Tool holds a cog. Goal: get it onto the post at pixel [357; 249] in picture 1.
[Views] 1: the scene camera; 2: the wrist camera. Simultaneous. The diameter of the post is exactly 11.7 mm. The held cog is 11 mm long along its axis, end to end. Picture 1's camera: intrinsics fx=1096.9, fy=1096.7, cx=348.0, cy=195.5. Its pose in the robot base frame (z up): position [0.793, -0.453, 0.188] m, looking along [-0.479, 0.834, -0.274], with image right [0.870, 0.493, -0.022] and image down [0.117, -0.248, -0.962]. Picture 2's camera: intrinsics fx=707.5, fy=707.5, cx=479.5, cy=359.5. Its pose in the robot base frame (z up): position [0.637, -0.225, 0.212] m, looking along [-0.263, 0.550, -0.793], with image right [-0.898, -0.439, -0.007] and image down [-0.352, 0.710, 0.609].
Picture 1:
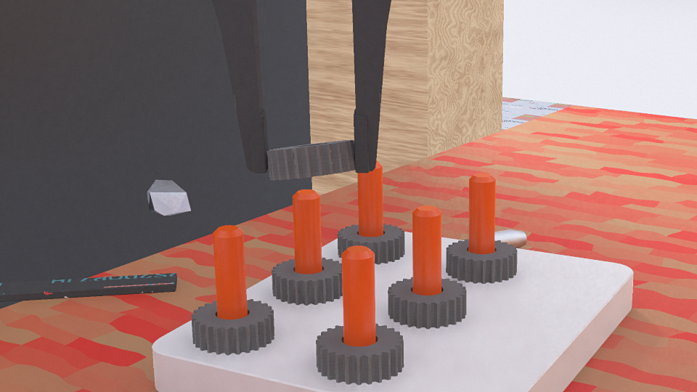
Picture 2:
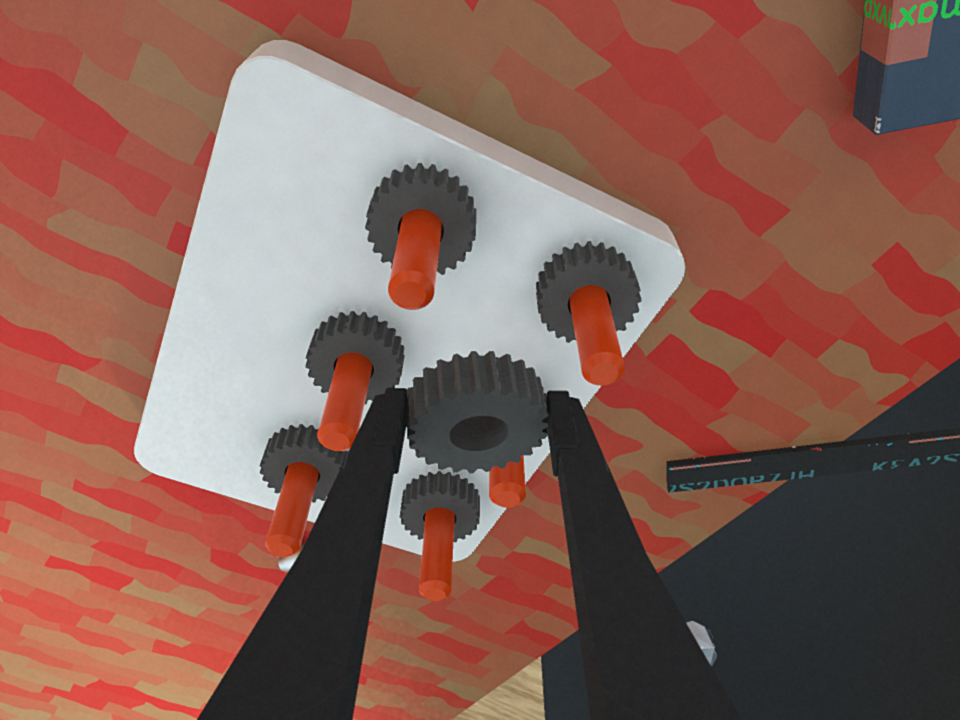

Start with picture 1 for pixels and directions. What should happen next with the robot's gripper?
Swing the cog's back end 5° to the right and 11° toward the viewer, pivoting on its leading end. Move the cog 15.1 mm to the right and 13.8 mm toward the viewer. Then slide it straight on.
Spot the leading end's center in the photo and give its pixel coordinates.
(313, 174)
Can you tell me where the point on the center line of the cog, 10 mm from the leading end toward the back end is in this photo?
(310, 146)
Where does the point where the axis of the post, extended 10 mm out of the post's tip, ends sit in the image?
(357, 222)
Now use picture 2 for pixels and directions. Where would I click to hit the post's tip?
(410, 294)
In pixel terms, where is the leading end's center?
(474, 397)
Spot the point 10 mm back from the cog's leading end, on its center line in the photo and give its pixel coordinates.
(478, 431)
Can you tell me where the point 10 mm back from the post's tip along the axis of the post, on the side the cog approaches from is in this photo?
(406, 317)
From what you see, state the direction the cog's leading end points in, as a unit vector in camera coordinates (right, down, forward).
[-0.10, -0.74, 0.66]
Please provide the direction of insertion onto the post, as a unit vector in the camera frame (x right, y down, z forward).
[0.01, -0.61, 0.79]
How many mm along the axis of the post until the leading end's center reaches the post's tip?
24.2 mm
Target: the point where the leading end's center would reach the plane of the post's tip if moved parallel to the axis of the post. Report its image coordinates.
(475, 336)
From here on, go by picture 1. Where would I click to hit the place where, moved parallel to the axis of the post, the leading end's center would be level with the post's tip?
(315, 238)
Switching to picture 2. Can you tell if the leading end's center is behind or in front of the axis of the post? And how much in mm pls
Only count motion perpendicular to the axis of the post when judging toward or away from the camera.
Behind, 10.9 mm
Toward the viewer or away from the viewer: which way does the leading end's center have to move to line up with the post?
Toward
